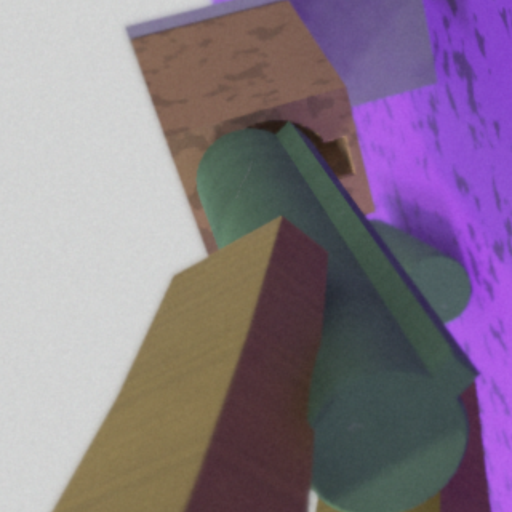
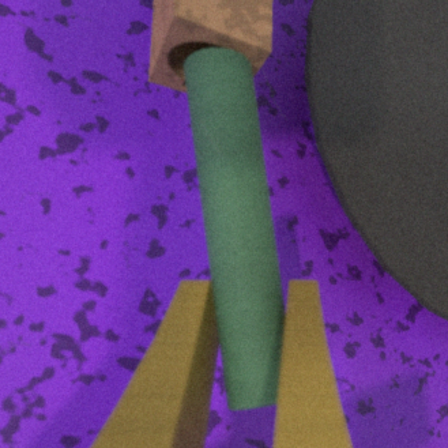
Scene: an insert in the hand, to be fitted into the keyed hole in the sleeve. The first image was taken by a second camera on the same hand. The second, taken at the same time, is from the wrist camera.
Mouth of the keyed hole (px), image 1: [276, 177]
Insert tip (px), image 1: [251, 180]
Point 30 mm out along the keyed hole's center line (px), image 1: [347, 323]
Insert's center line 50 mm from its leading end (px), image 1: [356, 385]
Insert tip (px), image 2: [218, 66]
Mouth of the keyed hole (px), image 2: [207, 67]
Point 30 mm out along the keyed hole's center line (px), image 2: [200, 230]
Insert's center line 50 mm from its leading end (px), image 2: [256, 351]
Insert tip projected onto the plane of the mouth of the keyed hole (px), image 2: [218, 60]
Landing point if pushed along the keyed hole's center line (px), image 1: [249, 175]
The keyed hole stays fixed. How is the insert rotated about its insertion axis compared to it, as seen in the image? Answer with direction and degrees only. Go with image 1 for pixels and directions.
counterclockwise 30.9 degrees
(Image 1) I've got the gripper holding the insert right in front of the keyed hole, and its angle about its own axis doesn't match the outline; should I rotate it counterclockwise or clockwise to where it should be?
Rotate it 30.9° clockwise.
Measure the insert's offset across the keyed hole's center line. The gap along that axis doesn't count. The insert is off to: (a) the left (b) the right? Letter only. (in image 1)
a
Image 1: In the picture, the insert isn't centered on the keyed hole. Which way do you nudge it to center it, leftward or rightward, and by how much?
Rightward, 2.6 mm
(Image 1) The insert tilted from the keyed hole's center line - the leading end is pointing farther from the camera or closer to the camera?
Farther
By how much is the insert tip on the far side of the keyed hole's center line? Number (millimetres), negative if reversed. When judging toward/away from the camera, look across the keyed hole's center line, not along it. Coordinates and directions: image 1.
-1.4
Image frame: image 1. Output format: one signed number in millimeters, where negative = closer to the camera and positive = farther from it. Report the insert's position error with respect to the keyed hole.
-1.4
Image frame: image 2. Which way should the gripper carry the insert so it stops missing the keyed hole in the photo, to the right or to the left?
It should carry it to the left.
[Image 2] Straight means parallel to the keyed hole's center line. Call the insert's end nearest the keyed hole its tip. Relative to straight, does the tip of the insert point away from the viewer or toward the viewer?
toward
